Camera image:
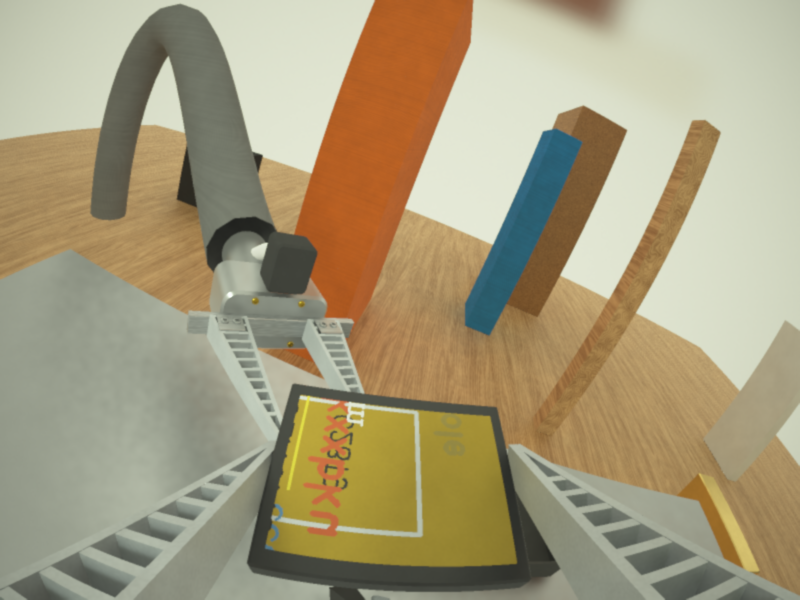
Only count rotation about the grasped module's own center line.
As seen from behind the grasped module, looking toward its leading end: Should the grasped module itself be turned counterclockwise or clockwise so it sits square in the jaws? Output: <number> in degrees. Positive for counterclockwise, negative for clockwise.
8
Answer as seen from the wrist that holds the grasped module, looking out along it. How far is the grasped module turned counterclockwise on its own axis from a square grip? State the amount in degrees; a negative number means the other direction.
-8
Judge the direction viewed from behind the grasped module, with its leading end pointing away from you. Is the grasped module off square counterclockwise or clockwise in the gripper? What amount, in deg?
Clockwise, 8 degrees
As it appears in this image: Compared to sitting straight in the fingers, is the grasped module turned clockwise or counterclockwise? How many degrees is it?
Clockwise, 8 degrees
